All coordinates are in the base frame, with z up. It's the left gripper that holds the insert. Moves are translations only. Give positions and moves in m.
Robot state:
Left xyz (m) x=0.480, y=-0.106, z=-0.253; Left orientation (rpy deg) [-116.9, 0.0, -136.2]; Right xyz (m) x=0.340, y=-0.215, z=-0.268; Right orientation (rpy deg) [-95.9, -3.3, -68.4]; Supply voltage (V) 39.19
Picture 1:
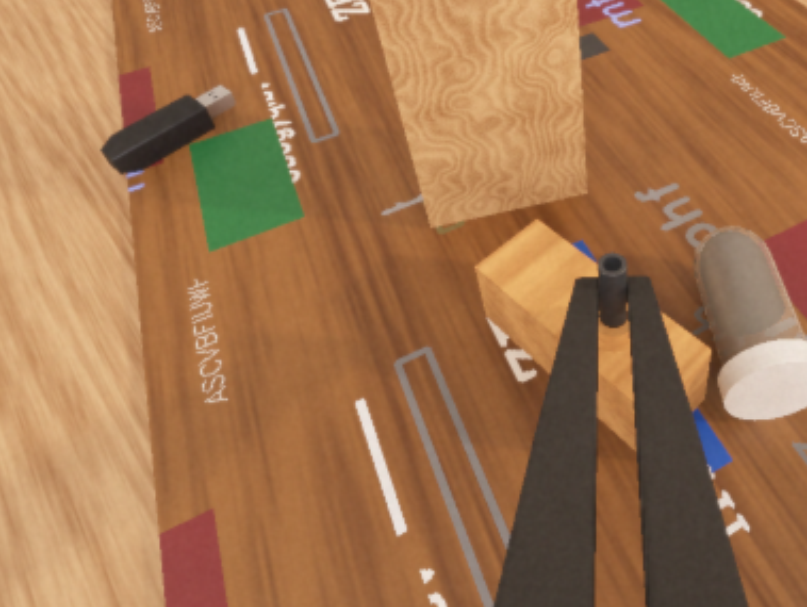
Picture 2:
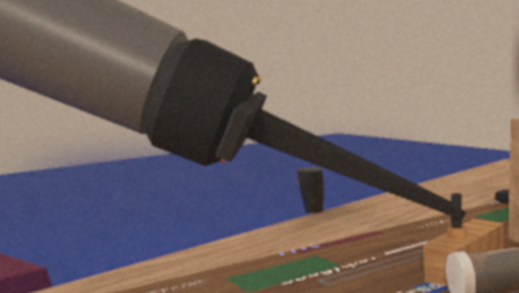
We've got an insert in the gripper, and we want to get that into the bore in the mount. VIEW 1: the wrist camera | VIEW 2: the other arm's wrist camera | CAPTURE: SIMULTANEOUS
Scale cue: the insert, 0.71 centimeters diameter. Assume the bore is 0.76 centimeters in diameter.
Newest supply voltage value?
39.19 V

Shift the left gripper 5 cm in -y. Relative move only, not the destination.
x=0.000, y=-0.050, z=0.000
